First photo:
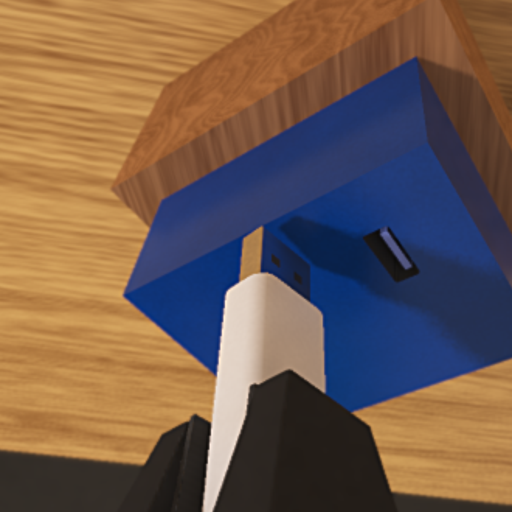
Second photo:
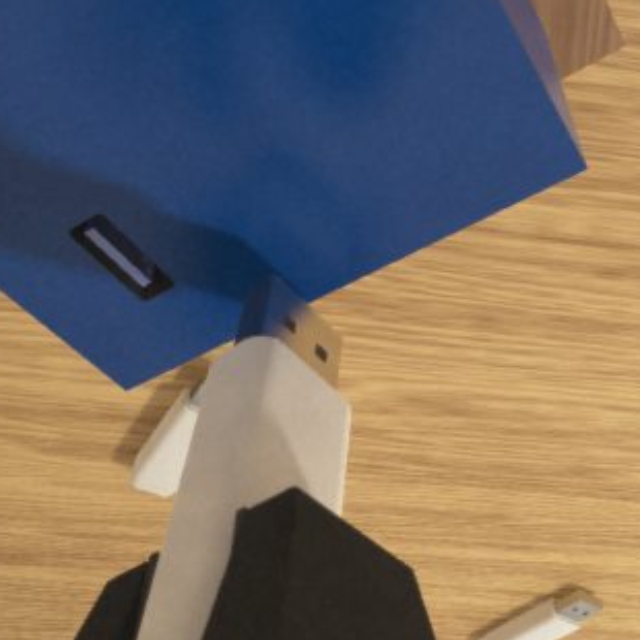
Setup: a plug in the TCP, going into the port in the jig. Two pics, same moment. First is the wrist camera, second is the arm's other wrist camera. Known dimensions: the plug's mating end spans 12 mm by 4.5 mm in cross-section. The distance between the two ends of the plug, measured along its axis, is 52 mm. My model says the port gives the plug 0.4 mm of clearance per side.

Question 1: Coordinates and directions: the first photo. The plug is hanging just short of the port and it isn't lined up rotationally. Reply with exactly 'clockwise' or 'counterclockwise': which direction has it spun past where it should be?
counterclockwise
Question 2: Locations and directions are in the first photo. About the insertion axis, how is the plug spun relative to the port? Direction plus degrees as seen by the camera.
CCW 7°
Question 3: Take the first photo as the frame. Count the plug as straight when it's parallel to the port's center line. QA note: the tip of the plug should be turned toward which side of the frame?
Right
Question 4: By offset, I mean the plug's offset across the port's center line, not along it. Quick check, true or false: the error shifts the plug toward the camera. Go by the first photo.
True
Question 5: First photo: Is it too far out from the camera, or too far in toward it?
Too far in toward the camera, 3.5 mm.
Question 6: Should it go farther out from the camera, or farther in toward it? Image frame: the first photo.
Farther out from the camera, 3.5 mm.
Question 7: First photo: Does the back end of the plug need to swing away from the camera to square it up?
No
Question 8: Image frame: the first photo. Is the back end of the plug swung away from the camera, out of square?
Yes
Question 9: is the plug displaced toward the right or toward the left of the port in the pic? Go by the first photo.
toward the left
